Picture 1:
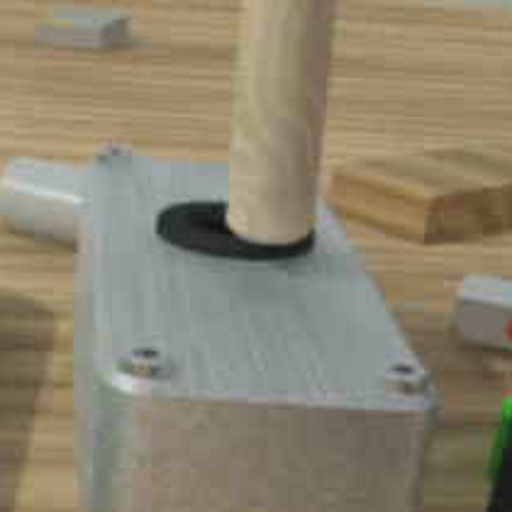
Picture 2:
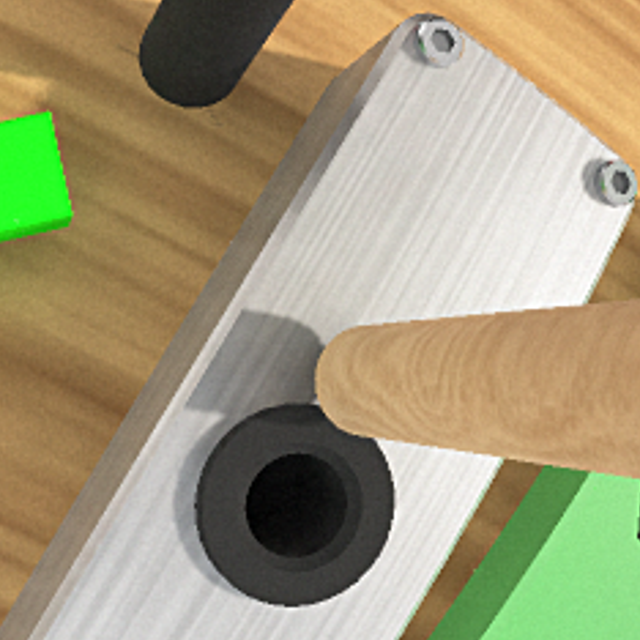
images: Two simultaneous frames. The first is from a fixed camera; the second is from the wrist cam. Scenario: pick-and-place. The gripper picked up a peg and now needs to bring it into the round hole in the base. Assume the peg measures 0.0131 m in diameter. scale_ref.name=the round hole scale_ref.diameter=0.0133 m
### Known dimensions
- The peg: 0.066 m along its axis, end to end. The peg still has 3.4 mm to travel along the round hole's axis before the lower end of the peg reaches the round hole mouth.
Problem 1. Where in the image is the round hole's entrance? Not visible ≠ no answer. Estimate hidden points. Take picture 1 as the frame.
[236, 221]
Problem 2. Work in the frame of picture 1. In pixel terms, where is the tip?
[269, 231]
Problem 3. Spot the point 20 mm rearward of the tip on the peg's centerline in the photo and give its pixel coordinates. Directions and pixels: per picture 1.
[281, 97]
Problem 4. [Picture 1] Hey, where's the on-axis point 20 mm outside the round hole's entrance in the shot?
[252, 94]
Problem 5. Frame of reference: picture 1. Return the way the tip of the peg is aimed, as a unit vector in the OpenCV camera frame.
[-0.01, 0.84, 0.54]
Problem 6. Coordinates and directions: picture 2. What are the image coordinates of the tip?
[360, 380]
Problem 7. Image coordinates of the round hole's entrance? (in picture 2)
[300, 508]
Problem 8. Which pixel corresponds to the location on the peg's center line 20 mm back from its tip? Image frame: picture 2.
[444, 382]
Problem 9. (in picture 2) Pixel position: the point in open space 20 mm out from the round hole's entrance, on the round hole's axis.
[354, 541]
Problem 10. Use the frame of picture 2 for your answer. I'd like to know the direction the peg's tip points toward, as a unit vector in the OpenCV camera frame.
[-0.25, -0.04, 0.97]
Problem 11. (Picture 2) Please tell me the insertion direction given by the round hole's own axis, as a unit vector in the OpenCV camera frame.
[-0.16, -0.07, 0.98]
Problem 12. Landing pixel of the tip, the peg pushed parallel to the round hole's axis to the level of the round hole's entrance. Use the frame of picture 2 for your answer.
[351, 379]
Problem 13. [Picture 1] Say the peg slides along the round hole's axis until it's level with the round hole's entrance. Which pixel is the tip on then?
[266, 254]
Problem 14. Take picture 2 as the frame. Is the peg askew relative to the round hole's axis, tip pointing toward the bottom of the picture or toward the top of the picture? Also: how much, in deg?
3° down
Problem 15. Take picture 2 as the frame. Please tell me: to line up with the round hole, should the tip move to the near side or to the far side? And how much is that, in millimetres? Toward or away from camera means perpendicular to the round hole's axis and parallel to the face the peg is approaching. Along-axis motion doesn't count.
0.8 mm to the near side
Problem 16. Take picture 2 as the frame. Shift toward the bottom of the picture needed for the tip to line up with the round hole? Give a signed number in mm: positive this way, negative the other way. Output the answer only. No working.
+17.1
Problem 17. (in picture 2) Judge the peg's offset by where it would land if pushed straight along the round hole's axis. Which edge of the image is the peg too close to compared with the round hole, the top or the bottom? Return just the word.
top
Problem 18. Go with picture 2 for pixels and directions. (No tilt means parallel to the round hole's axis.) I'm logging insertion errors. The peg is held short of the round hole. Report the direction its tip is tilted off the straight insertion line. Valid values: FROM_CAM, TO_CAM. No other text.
TO_CAM
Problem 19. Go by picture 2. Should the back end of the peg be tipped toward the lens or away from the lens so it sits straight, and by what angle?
Toward the lens, 4°
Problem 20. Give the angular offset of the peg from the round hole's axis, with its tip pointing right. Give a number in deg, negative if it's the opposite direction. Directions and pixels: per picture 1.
+3
